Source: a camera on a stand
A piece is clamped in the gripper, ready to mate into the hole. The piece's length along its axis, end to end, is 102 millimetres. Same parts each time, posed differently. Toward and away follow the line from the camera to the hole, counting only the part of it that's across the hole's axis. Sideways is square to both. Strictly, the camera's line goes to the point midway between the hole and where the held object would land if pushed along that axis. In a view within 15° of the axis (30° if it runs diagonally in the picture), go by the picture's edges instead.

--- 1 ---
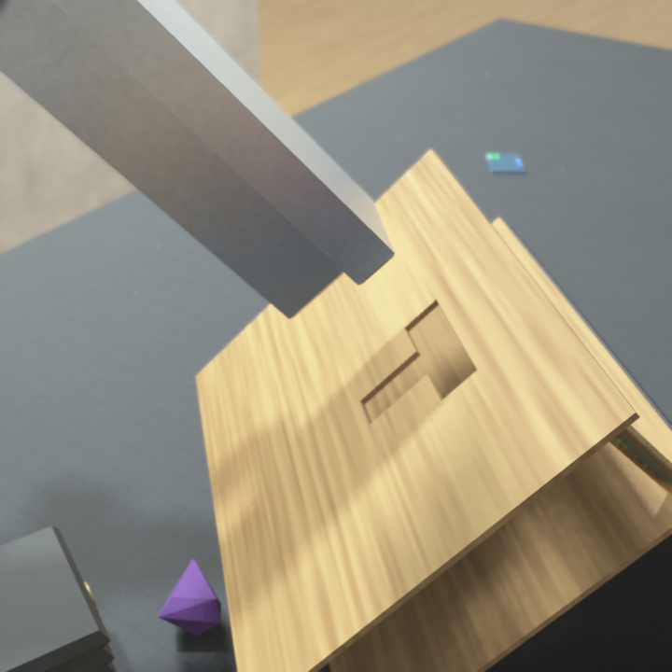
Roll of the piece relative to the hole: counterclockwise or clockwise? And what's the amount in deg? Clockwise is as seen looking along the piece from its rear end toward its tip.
clockwise, 1 degree
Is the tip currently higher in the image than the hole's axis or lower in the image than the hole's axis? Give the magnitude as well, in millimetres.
higher, 7.9 mm
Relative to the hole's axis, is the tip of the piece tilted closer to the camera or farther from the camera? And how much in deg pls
closer, 6 degrees
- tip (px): (337, 270)
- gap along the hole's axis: 30.1 mm

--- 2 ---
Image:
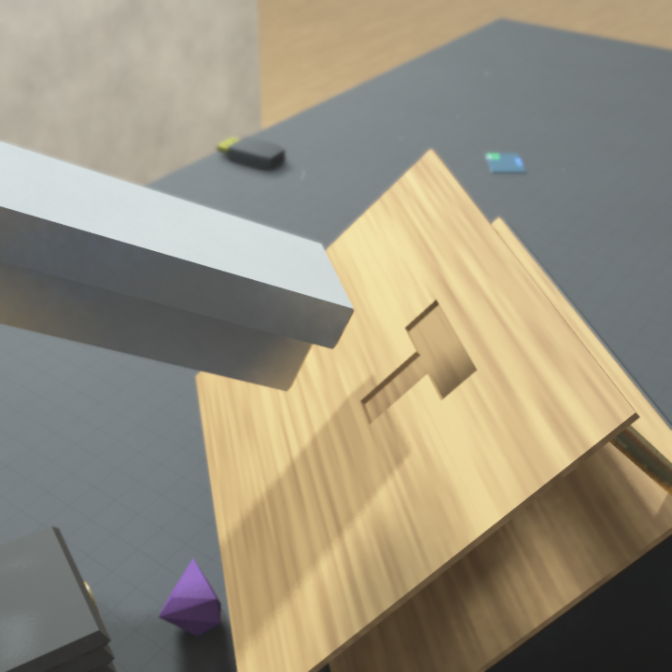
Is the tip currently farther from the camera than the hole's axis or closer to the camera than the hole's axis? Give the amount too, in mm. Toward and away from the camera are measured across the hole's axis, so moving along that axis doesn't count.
farther, 1.5 mm
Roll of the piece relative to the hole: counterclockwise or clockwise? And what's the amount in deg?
counterclockwise, 2 degrees
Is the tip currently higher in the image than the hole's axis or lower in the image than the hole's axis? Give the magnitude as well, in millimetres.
lower, 5.4 mm
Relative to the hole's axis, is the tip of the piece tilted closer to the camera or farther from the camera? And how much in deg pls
closer, 6 degrees
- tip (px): (312, 330)
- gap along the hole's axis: 27.0 mm

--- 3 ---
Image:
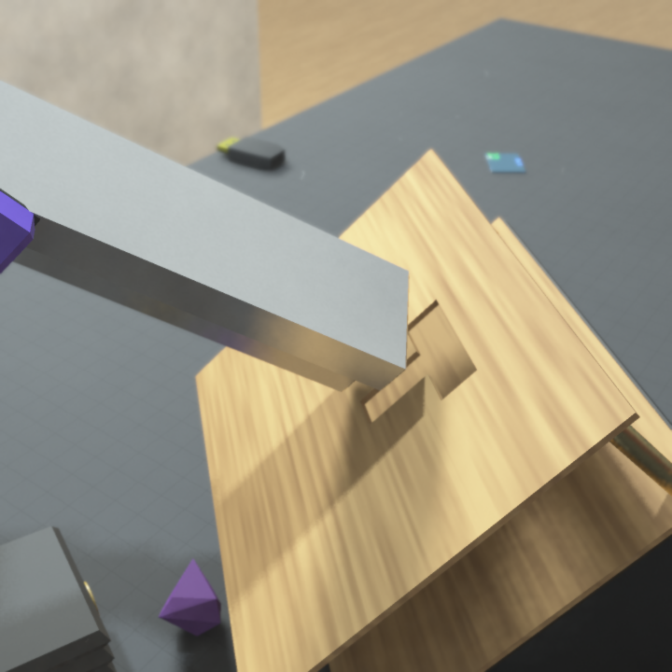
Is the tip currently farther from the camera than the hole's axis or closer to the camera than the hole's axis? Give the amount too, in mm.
farther, 6.6 mm
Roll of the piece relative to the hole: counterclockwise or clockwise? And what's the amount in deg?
clockwise, 24 degrees
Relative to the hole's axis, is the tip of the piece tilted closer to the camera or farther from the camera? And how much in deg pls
closer, 11 degrees
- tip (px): (376, 350)
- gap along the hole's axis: 6.7 mm

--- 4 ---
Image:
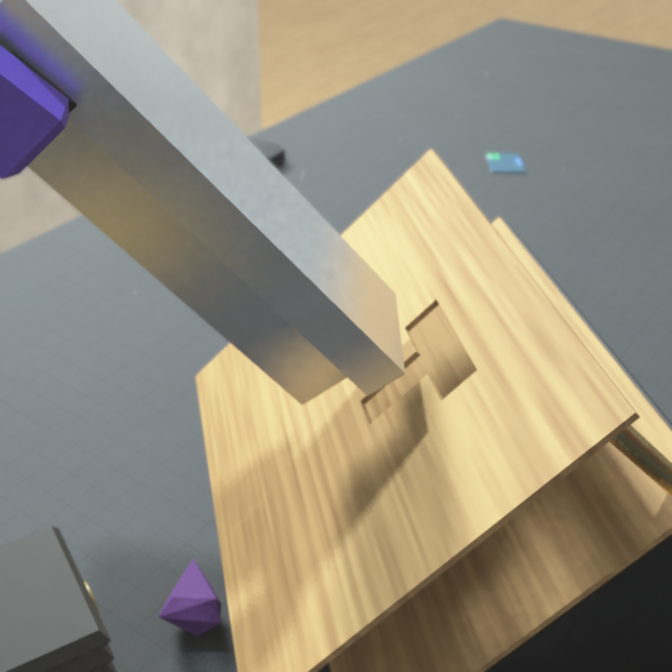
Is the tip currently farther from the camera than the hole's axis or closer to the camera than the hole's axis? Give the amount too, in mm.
farther, 2.2 mm
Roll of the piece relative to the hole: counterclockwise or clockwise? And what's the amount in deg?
clockwise, 11 degrees
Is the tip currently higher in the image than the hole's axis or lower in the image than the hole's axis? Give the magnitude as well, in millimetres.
lower, 6.4 mm
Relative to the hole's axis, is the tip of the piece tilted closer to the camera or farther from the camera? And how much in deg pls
closer, 3 degrees
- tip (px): (352, 364)
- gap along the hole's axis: 12.8 mm

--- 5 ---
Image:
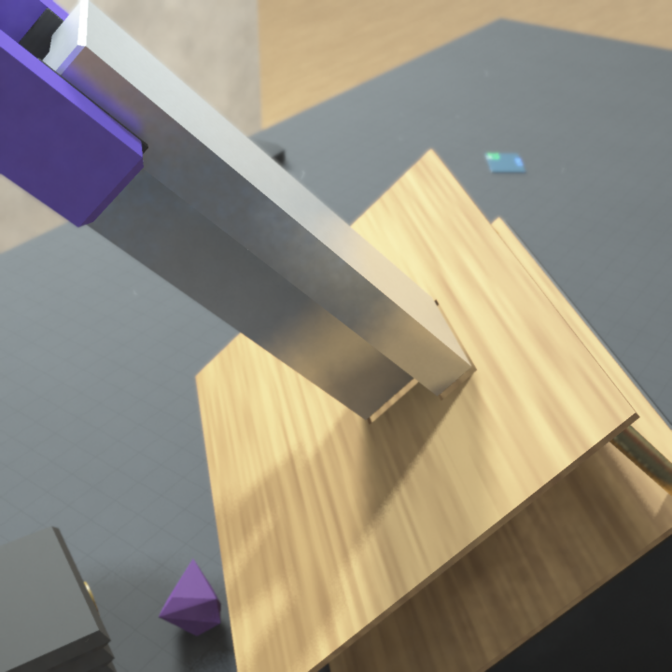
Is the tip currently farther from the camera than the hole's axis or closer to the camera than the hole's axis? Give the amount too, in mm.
0.0 mm
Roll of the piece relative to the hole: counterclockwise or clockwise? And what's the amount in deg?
0 degrees
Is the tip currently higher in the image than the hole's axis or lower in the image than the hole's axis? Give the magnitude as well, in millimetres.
0.0 mm
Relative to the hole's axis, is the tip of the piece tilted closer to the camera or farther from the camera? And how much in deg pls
0 degrees
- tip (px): (407, 371)
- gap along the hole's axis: 0.7 mm

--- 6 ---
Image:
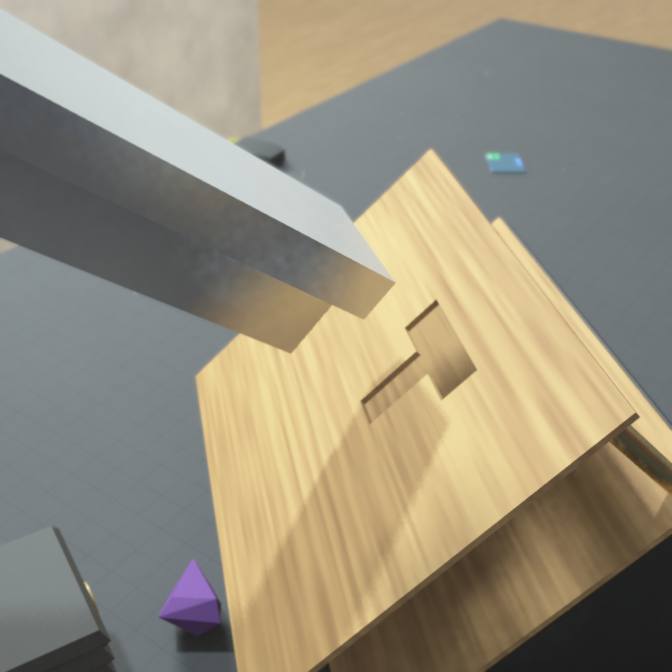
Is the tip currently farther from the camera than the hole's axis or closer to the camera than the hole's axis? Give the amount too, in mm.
closer, 1.9 mm
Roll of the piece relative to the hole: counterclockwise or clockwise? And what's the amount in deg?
counterclockwise, 1 degree
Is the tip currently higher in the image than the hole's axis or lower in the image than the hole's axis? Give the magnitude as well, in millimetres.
higher, 2.6 mm
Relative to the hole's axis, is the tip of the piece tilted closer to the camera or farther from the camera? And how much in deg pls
farther, 10 degrees
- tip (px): (327, 294)
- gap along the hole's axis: 31.5 mm

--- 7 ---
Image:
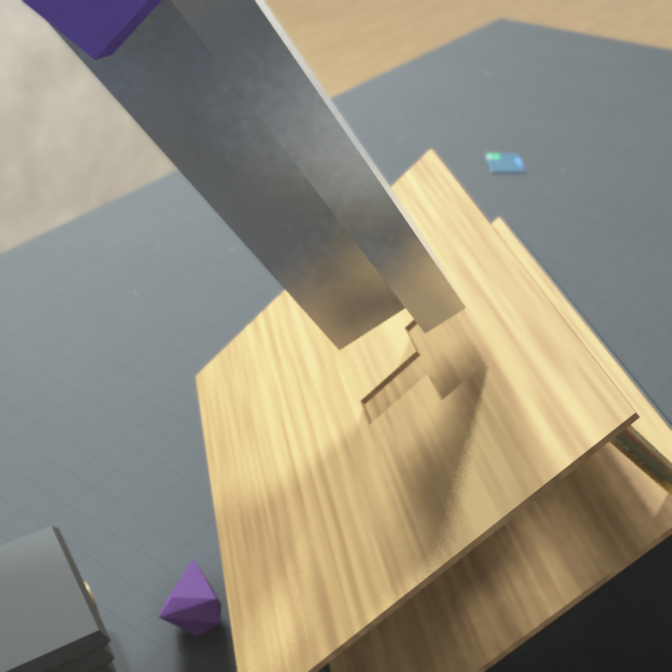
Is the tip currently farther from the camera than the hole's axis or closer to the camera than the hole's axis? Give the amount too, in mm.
closer, 1.5 mm
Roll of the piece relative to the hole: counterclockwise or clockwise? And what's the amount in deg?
clockwise, 1 degree
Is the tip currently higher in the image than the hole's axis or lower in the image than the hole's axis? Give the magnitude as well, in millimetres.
higher, 9.1 mm
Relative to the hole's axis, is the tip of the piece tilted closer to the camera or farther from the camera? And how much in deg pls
farther, 8 degrees
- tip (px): (389, 306)
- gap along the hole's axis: 17.0 mm

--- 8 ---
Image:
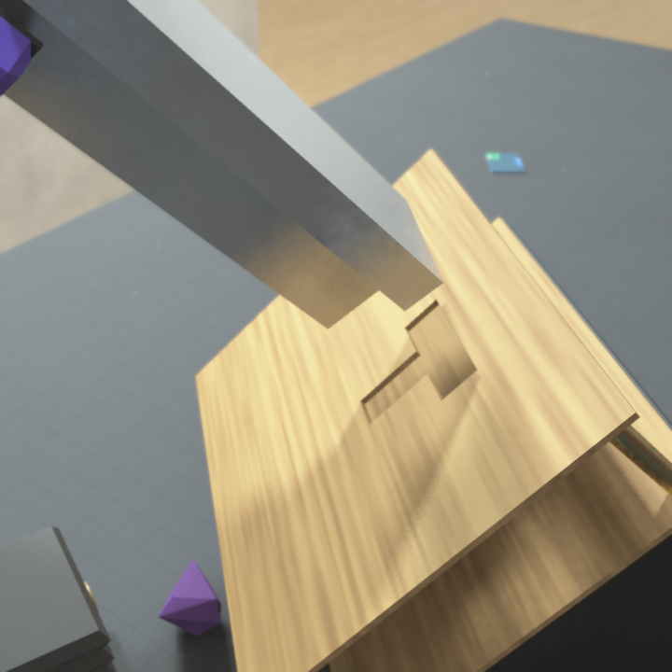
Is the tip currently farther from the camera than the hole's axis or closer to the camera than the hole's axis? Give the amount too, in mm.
closer, 0.2 mm
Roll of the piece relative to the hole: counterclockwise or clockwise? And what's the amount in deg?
clockwise, 7 degrees
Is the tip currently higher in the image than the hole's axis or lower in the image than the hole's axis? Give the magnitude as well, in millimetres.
higher, 11.4 mm
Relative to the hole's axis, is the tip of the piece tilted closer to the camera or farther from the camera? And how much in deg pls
farther, 7 degrees
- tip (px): (375, 280)
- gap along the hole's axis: 23.3 mm
